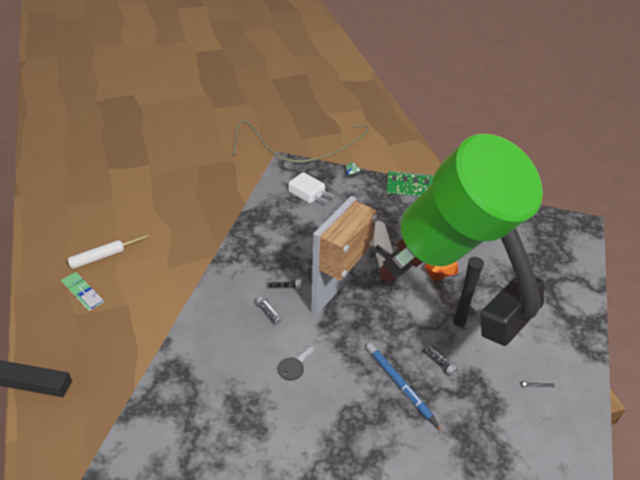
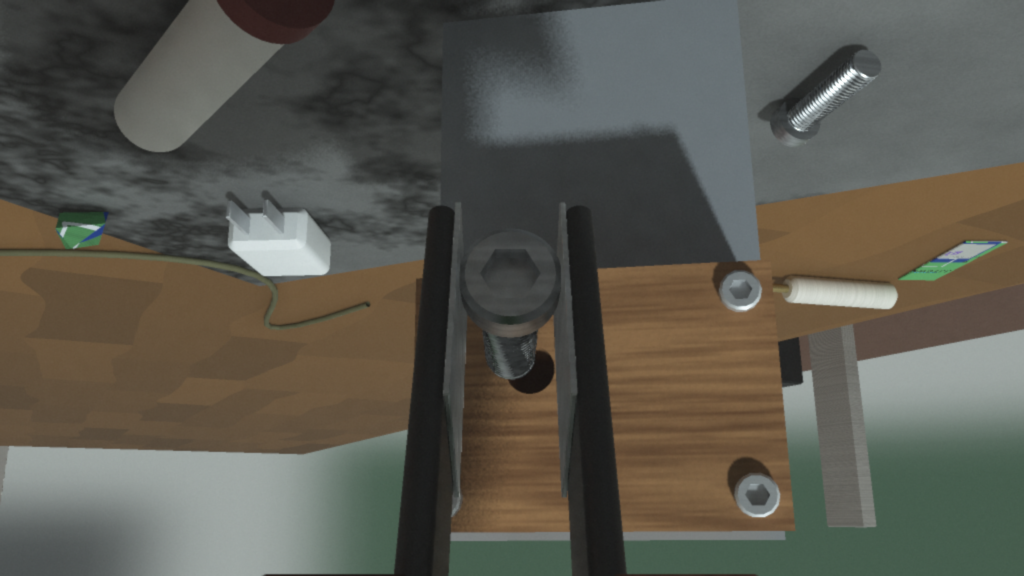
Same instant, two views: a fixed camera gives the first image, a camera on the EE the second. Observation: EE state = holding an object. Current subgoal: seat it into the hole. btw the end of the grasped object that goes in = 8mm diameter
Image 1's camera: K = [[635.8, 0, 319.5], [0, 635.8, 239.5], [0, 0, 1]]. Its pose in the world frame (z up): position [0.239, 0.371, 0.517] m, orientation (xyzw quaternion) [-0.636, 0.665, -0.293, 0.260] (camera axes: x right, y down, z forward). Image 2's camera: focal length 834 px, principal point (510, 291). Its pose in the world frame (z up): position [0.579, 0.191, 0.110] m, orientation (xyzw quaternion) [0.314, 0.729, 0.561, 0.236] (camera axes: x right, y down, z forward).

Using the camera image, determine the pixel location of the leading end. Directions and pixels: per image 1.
(375, 247)
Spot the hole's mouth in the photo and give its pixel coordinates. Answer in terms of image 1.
(363, 242)
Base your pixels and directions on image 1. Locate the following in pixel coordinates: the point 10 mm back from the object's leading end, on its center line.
(383, 253)
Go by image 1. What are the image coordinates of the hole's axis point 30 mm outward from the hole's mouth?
(390, 255)
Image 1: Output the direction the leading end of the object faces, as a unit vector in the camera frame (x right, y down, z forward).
[-0.72, -0.55, 0.41]
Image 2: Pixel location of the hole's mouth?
(530, 369)
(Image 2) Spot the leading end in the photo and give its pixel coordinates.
(510, 355)
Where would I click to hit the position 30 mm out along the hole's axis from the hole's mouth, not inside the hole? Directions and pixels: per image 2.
(499, 332)
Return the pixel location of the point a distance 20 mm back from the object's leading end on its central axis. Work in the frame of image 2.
(510, 314)
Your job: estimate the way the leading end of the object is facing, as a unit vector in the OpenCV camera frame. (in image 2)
[0.00, 0.35, 0.94]
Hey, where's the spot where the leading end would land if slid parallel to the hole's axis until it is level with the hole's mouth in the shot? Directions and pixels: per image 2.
(522, 369)
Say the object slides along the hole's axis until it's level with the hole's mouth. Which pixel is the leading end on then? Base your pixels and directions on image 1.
(364, 242)
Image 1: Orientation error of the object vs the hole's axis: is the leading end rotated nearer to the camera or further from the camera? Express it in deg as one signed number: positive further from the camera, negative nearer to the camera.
2
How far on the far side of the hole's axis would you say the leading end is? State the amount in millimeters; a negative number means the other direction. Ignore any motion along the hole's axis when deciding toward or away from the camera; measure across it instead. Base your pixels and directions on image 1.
0.9
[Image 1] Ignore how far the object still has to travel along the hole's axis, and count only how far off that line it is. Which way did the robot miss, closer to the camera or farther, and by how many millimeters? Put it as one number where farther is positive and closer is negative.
+0.9 mm
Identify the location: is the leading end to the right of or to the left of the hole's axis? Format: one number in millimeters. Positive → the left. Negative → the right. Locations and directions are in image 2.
1.4
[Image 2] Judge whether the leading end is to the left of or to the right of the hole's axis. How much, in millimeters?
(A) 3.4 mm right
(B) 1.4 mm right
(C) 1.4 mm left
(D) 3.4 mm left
C
